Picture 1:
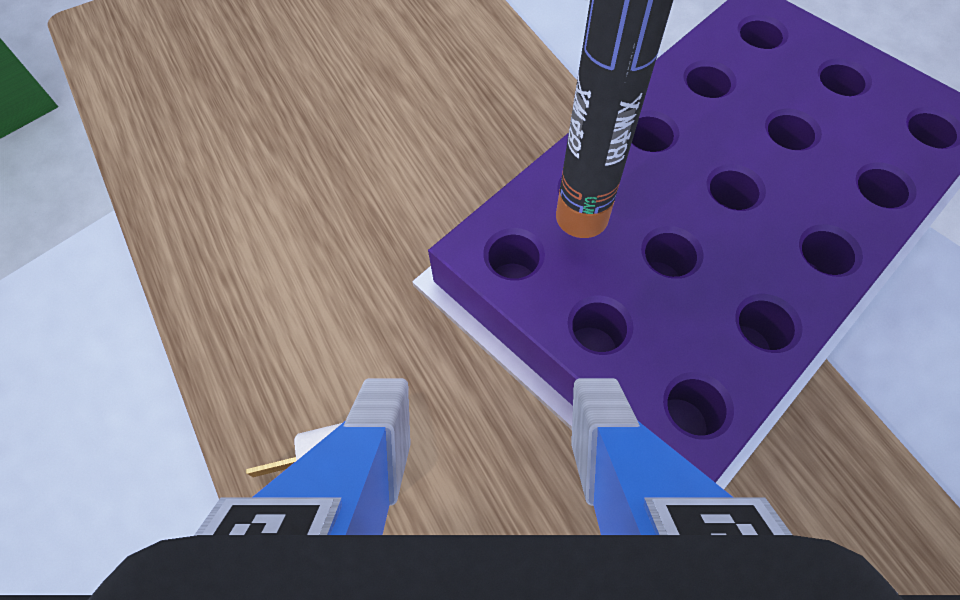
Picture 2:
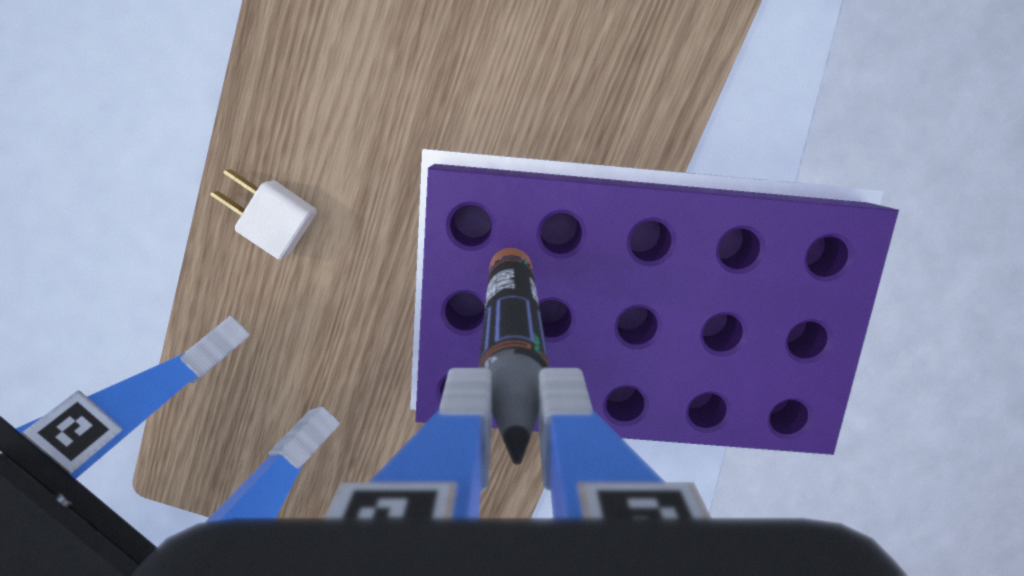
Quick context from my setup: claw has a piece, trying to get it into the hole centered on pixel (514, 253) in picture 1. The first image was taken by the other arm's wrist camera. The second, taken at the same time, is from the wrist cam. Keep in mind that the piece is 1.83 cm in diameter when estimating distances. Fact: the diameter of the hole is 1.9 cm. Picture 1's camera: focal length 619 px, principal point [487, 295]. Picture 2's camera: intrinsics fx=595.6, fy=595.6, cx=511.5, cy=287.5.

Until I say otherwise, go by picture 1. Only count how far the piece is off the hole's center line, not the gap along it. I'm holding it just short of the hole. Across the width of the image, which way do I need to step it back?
To the left.
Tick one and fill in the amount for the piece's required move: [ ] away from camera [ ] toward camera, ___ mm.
Toward camera, 7.9 mm
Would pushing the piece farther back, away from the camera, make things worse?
Yes
